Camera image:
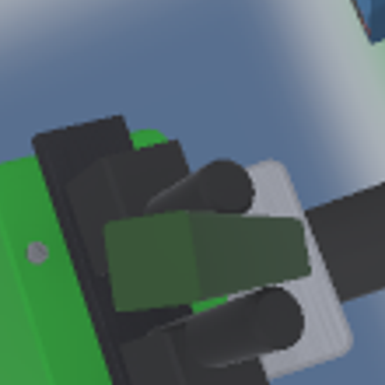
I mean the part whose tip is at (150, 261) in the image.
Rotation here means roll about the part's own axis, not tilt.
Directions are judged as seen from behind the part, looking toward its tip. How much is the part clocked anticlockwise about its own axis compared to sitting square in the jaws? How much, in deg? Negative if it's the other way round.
11.7
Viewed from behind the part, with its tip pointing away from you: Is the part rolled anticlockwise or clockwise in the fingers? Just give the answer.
Anticlockwise
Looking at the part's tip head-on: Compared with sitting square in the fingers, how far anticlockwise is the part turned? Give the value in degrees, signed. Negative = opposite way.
-11.7
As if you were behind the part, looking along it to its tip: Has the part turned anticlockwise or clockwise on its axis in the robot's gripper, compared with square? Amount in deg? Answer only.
11.7 degrees anticlockwise
